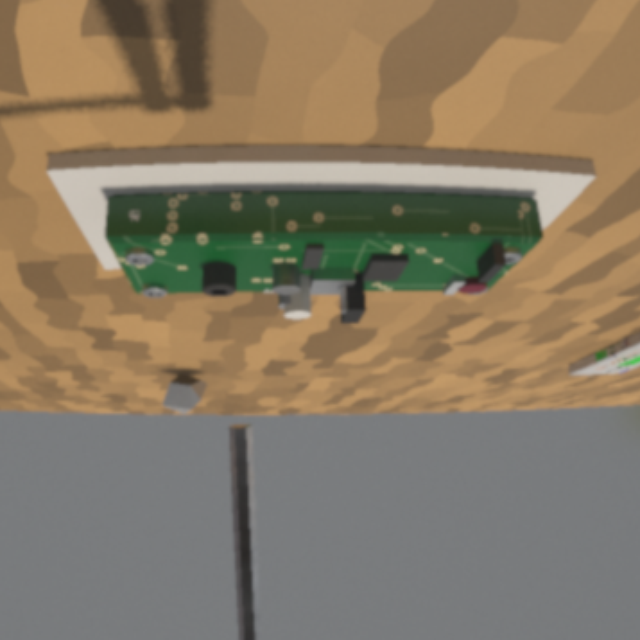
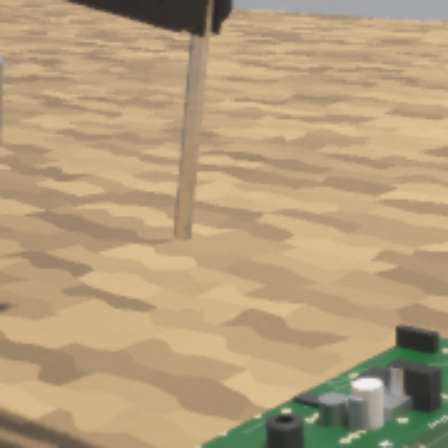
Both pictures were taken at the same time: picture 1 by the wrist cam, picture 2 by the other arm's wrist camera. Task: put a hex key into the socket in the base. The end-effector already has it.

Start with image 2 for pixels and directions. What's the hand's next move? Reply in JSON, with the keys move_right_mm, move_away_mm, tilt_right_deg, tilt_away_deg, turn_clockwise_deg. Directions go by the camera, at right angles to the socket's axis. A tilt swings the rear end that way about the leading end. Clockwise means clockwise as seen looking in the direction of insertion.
{"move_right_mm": 15.5, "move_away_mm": -20.6, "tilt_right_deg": -9, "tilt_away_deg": 7, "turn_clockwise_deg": 0}
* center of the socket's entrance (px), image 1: (219,292)
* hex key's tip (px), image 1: (240,425)
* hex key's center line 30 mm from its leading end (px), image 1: (249,623)
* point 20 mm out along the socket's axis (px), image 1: (219,396)
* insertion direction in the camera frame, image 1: [-0.02, -0.97, 0.25]
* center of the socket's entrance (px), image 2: (284,419)
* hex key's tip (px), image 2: (182,237)
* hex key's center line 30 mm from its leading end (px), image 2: (196,76)
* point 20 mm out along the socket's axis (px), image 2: (277,310)
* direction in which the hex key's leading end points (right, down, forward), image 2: [-0.13, 0.90, 0.42]
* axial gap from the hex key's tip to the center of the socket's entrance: 28.2 mm
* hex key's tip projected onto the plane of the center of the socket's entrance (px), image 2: (194,383)
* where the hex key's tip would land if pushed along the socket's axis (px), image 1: (238,238)
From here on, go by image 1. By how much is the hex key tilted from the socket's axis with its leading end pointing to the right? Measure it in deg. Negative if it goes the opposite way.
-2
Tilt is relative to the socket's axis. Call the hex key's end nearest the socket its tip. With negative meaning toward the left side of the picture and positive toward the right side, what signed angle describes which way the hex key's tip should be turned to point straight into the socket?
+2°
